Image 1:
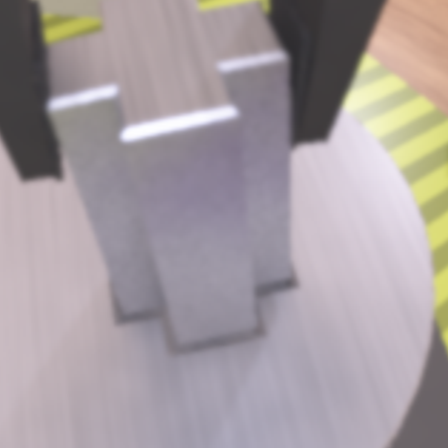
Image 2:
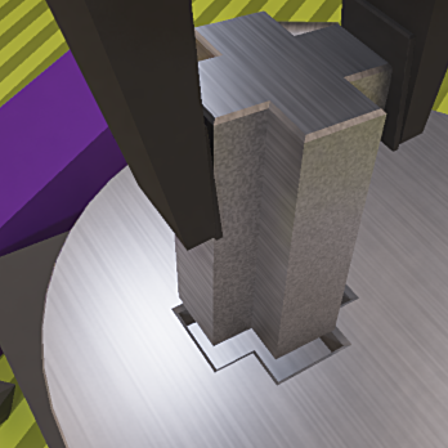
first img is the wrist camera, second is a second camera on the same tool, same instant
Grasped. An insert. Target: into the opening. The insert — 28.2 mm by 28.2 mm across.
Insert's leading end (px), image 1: (201, 267)
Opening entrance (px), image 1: (199, 268)
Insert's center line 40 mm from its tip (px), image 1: (167, 88)
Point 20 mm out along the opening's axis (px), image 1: (188, 192)
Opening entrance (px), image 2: (266, 303)
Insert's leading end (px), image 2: (262, 292)
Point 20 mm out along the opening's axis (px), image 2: (271, 228)
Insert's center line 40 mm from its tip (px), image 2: (278, 110)
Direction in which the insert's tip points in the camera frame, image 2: [-0.09, 0.65, 0.76]
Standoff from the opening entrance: 2.0 mm
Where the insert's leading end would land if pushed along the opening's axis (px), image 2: (261, 299)
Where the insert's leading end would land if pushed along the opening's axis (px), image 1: (202, 274)
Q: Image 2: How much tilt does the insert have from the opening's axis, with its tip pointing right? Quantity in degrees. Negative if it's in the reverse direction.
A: -1
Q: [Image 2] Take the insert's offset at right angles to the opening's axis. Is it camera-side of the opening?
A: No.
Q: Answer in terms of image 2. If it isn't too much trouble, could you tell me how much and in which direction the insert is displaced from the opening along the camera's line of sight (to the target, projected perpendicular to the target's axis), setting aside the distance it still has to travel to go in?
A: 0.9 mm away from the camera
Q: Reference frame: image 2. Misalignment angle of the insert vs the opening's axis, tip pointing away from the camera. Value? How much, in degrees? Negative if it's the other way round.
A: -1
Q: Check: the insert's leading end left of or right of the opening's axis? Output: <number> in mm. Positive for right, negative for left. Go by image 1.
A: 0.3
